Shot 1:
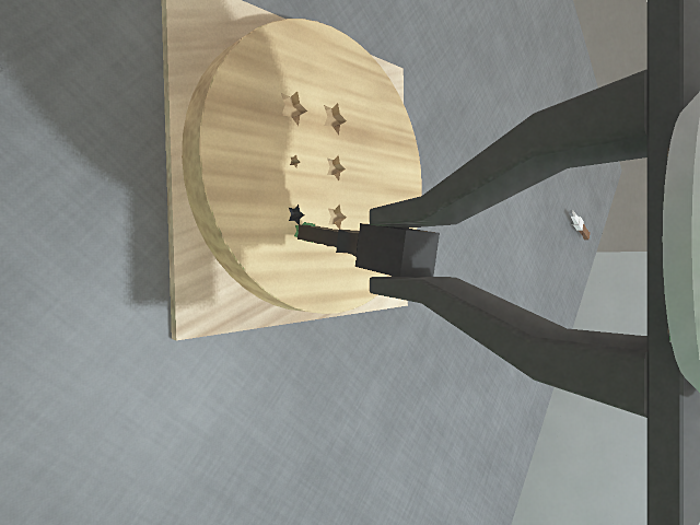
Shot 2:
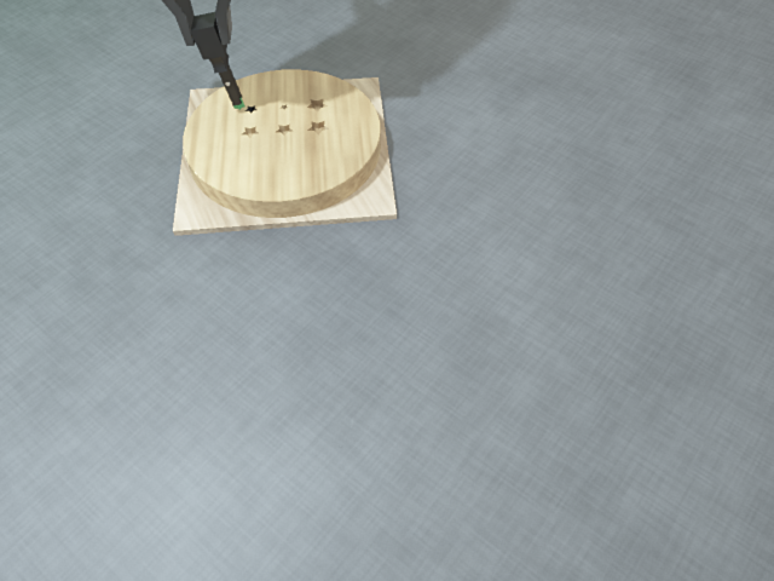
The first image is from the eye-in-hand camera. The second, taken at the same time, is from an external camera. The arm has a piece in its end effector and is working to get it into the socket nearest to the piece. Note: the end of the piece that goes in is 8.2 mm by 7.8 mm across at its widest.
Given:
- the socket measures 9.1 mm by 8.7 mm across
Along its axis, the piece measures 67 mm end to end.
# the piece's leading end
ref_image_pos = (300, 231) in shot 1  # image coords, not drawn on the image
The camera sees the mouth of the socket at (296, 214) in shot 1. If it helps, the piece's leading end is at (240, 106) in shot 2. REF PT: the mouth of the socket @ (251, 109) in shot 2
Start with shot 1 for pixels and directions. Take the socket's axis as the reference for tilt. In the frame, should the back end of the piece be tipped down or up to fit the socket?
up
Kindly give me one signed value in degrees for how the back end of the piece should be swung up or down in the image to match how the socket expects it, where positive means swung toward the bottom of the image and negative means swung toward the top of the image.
-9°
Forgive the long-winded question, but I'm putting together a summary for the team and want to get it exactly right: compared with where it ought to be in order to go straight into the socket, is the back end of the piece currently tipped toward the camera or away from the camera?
Toward
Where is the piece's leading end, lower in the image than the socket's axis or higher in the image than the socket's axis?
Lower
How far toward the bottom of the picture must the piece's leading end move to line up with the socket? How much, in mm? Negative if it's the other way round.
-7
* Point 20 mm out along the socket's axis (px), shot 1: (325, 210)
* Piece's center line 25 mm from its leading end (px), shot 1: (337, 238)
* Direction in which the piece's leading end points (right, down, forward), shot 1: [-0.66, -0.17, 0.73]
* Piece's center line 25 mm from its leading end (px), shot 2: (227, 77)
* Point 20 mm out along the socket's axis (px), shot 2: (246, 85)
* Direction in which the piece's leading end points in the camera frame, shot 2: [0.18, 0.60, 0.78]
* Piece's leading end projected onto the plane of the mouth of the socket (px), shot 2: (240, 110)
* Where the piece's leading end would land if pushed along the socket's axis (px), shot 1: (296, 231)
